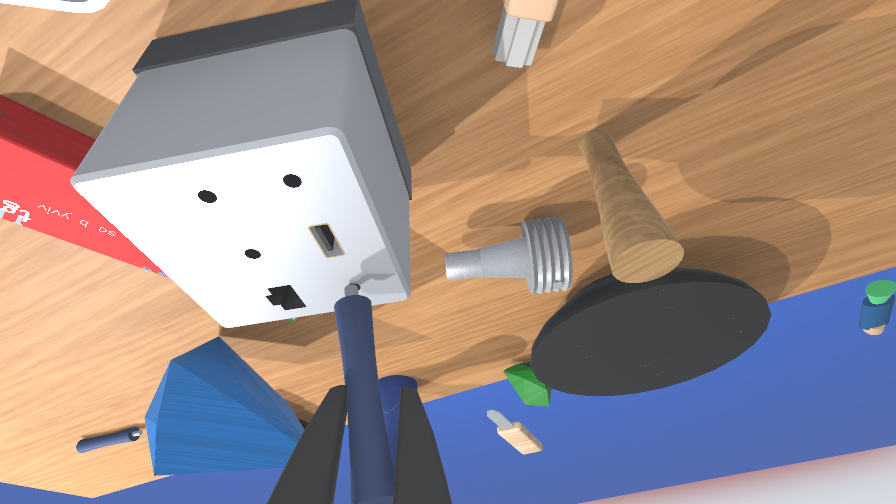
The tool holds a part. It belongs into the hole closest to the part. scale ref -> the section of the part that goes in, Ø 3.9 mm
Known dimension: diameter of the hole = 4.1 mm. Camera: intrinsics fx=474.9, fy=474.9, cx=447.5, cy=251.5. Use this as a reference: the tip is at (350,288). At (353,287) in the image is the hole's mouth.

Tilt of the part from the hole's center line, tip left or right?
Left
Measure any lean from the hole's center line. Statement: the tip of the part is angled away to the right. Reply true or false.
false
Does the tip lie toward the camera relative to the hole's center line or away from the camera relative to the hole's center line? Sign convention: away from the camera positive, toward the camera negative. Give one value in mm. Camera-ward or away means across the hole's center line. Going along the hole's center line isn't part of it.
-1.2
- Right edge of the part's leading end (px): (357,287)
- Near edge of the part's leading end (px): (351,284)
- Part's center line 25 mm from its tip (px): (359,365)
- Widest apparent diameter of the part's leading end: 14 px
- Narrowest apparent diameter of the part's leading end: 8 px
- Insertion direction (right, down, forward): [-0.07, -0.77, 0.64]
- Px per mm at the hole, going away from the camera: 2.0
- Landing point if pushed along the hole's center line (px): (351,284)
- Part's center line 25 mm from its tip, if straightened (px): (345,367)
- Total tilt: 8.7°
